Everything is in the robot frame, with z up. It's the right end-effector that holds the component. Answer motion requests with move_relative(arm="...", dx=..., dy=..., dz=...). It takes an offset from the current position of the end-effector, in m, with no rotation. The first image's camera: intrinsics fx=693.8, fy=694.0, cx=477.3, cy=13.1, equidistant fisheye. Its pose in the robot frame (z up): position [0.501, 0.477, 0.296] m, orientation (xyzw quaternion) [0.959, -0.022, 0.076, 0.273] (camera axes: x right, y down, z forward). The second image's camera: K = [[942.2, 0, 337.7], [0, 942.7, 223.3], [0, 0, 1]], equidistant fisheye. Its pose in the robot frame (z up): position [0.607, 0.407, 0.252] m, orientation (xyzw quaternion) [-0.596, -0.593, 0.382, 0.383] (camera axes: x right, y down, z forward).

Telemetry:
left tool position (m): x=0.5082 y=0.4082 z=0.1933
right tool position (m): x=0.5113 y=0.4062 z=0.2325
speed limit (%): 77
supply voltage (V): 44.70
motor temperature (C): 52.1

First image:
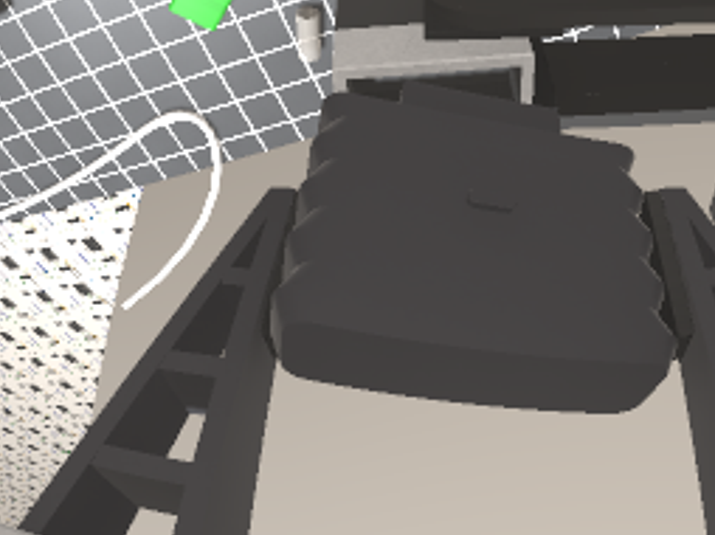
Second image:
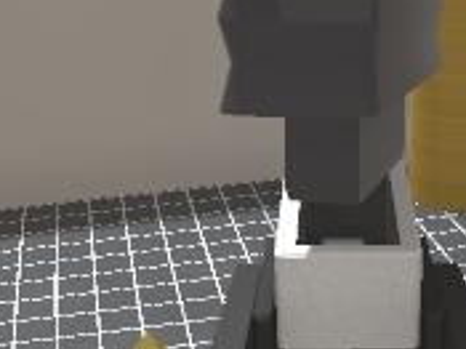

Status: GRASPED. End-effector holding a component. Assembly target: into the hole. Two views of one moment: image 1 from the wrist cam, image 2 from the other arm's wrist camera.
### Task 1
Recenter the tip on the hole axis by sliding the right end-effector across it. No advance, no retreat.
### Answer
move_relative(arm="right", dx=-0.0060, dy=-0.0004, dz=-0.0001)
